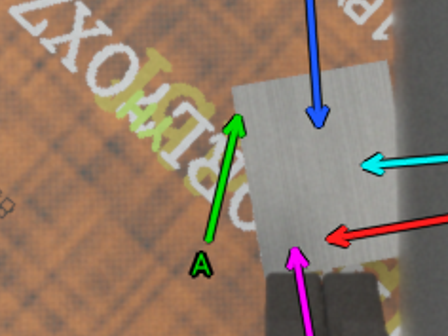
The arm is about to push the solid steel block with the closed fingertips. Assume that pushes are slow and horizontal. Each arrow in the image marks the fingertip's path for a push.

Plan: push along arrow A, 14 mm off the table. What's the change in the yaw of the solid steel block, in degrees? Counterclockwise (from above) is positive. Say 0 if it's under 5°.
-10
